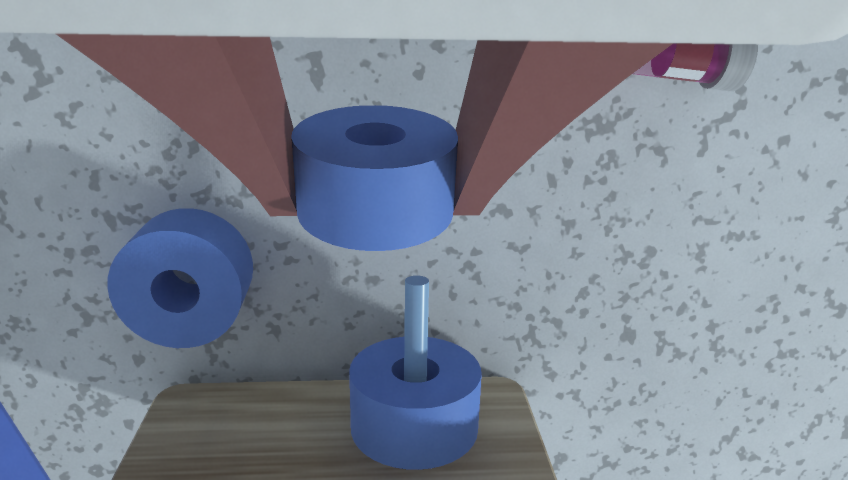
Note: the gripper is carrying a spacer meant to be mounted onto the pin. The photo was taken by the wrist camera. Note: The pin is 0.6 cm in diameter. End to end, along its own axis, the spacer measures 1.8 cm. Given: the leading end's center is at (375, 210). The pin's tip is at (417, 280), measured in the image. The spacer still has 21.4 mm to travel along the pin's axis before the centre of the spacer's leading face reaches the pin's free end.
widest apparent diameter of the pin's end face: 24 px
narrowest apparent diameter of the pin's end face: 10 px
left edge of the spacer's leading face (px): (297, 209)
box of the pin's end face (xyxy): [405, 275, 429, 285]
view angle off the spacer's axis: 61°
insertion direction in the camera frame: [-0.02, 0.93, 0.36]
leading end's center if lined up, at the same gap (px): (418, 198)
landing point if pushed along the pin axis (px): (376, 296)
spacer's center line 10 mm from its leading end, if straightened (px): (375, 167)

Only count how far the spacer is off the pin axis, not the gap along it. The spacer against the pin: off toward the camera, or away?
toward the camera

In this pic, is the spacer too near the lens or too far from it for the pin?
Too near

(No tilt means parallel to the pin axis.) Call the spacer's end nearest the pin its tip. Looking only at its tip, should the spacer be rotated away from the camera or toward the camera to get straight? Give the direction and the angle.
Toward the camera, 10°
